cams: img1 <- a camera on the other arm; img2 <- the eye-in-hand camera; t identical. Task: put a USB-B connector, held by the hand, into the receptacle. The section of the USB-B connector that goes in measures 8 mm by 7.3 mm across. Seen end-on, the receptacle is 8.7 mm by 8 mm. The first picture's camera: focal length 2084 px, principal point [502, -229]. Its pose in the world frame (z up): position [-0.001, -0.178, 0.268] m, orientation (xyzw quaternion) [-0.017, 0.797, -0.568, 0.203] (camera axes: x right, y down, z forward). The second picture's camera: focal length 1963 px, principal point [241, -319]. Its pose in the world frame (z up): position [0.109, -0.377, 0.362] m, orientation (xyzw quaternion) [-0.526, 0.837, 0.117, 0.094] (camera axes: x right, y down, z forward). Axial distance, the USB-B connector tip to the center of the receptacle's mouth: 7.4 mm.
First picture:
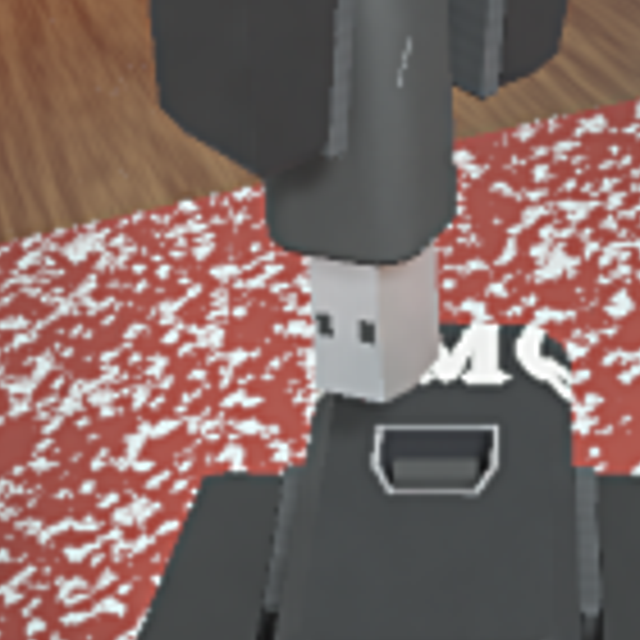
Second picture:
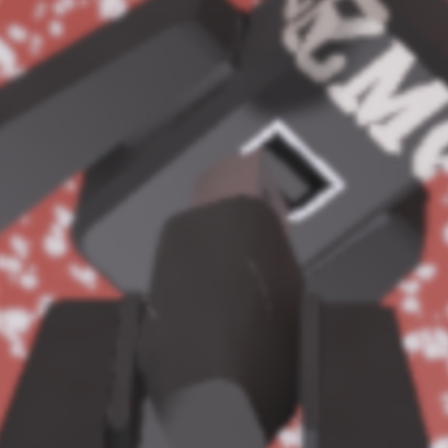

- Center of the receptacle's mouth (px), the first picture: [435, 459]
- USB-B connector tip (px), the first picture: [372, 374]
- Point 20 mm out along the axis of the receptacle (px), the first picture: [432, 223]
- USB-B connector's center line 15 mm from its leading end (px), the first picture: [361, 190]
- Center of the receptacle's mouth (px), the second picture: [278, 179]
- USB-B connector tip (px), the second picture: [240, 191]
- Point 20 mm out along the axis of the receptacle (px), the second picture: [267, 303]
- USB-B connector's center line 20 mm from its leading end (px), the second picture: [225, 310]
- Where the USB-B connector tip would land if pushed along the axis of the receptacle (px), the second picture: [245, 149]
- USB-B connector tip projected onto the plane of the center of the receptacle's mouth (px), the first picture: [374, 459]
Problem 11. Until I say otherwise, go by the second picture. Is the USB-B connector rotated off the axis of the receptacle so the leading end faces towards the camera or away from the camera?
Away
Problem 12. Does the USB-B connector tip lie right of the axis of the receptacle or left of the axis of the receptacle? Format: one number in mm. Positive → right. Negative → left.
-3.6
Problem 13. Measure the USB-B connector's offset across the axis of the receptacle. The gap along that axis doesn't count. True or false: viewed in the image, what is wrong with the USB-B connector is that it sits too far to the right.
False
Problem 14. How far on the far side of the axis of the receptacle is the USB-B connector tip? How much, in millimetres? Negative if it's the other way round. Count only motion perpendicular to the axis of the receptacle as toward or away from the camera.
-2.9
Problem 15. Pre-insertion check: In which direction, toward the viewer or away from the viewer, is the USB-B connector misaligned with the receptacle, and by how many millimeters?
Toward the viewer, 2.9 mm
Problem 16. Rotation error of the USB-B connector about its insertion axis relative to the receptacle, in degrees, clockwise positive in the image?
+22.7
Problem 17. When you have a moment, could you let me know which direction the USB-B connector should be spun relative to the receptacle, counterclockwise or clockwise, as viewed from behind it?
Counterclockwise
